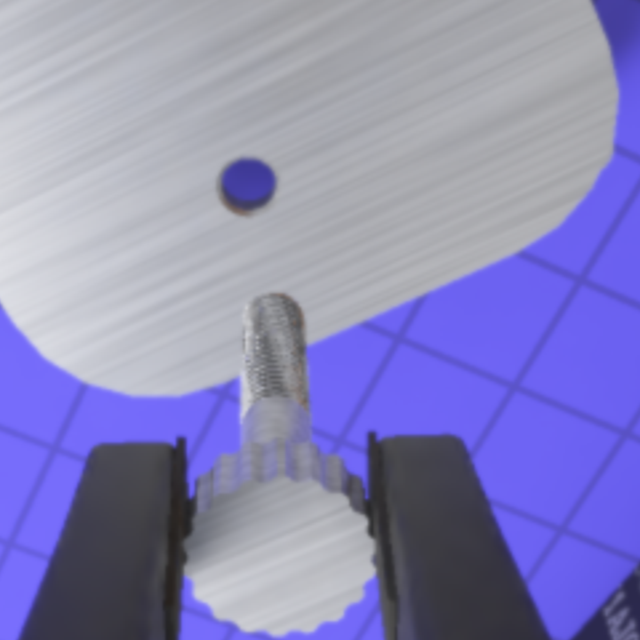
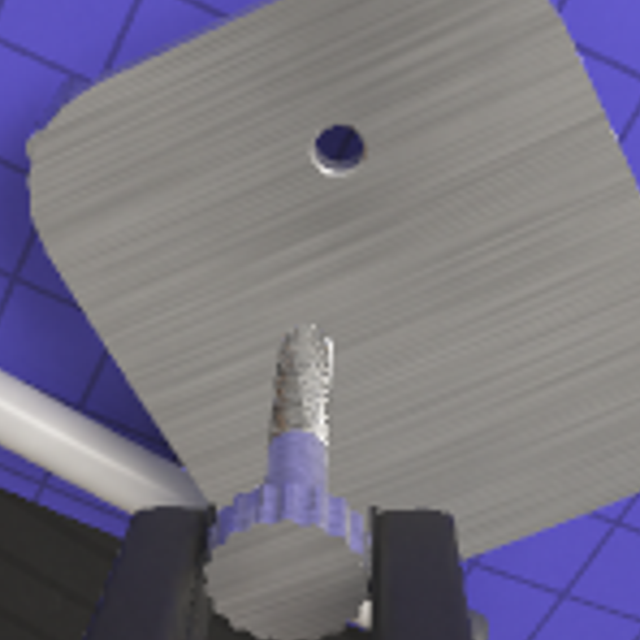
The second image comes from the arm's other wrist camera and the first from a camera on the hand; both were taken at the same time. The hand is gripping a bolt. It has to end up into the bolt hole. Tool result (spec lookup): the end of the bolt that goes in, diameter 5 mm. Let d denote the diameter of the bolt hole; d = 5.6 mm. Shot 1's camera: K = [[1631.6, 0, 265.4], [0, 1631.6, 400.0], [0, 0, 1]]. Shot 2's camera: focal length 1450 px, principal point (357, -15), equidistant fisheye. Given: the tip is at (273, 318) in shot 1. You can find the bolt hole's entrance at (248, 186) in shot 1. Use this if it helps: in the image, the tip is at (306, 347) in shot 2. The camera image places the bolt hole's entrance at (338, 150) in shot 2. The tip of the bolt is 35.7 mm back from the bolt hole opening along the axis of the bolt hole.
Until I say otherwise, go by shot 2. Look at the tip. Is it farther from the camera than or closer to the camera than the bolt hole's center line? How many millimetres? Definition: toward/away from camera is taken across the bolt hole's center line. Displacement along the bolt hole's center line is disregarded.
Farther, 3.6 mm
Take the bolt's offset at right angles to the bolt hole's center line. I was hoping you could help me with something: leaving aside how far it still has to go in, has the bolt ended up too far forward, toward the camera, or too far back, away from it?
back
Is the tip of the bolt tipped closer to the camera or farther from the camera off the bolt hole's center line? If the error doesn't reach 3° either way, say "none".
none
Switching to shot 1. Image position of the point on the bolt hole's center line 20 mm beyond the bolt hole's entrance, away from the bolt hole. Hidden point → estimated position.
(248, 273)
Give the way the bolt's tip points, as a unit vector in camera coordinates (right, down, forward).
[-0.01, -0.50, 0.87]
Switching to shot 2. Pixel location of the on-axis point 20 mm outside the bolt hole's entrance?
(333, 233)
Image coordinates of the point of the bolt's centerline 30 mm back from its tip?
(288, 562)
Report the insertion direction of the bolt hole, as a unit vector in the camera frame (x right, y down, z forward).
[0.01, -0.30, 0.95]
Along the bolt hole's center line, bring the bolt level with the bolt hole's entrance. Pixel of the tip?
(320, 178)
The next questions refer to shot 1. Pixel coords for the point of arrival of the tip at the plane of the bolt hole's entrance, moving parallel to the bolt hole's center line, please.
(269, 152)
